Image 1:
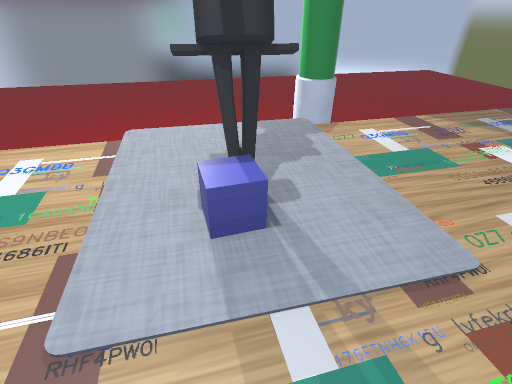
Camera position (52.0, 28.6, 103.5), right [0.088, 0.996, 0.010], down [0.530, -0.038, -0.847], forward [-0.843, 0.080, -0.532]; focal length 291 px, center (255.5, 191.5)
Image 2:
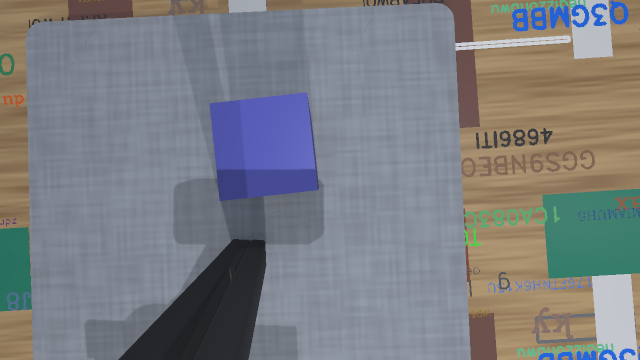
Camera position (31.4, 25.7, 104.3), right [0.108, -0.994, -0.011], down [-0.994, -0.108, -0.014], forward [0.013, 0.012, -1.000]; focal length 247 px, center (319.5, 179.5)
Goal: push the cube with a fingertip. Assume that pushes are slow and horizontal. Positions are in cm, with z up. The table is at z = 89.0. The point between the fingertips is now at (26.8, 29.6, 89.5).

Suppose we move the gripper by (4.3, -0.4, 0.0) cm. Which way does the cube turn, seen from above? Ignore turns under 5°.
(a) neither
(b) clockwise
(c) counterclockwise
b

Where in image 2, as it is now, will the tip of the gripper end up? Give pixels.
(263, 182)
